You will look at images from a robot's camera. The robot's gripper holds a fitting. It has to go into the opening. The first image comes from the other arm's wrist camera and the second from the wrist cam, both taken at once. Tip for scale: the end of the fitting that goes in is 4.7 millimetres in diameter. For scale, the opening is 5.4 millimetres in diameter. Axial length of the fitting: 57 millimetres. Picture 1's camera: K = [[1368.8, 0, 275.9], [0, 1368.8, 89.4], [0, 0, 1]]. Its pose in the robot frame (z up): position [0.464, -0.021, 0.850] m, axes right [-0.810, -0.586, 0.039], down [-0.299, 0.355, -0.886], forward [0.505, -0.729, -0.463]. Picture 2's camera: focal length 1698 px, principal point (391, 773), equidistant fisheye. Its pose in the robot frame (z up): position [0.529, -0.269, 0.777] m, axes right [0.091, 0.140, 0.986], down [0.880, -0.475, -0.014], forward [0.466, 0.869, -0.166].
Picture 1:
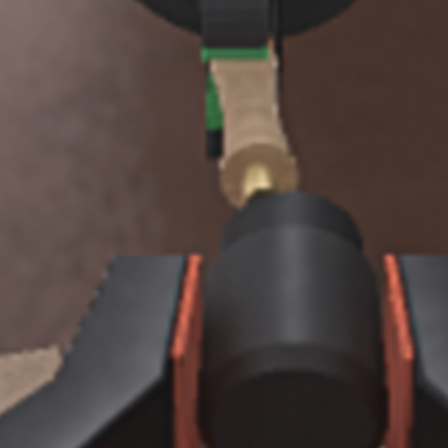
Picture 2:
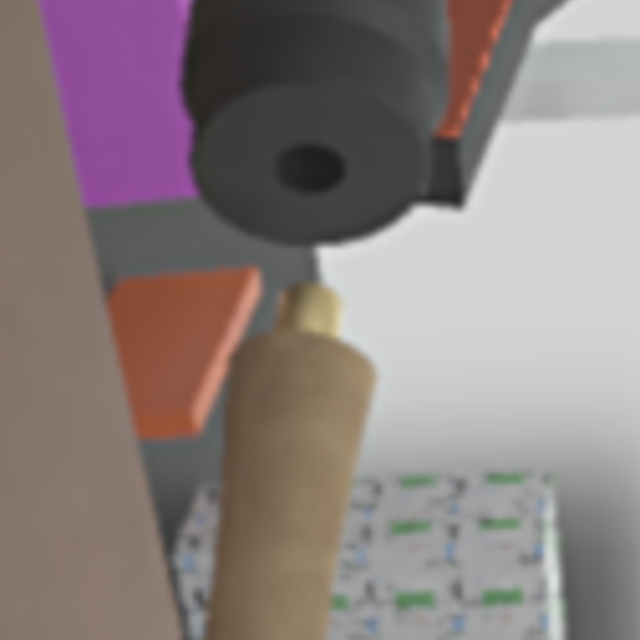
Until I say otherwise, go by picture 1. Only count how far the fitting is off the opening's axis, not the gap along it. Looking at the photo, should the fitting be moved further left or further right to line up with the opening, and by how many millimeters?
Further right, 3.8 mm

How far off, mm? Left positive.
3.8 mm

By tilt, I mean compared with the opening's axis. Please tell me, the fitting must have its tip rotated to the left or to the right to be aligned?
To the left.

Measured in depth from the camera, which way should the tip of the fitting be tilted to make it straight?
Away from the camera

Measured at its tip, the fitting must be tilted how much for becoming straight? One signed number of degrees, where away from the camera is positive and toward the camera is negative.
+6°

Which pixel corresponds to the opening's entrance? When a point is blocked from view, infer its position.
(291, 248)

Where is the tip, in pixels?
(262, 201)

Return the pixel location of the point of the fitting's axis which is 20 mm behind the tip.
(253, 134)

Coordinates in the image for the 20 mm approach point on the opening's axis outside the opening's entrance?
(290, 160)

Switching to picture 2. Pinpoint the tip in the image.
(312, 300)

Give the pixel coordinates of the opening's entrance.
(310, 169)

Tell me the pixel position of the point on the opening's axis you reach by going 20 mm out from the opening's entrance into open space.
(300, 368)

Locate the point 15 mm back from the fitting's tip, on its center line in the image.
(287, 472)

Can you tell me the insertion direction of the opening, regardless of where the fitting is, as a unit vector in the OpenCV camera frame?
[0.00, -0.90, 0.44]

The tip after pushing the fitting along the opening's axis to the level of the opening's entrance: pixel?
(316, 203)

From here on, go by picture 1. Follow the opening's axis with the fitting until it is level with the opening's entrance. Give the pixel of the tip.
(261, 248)

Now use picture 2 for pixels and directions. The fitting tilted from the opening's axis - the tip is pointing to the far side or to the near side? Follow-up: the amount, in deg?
6 degrees to the near side
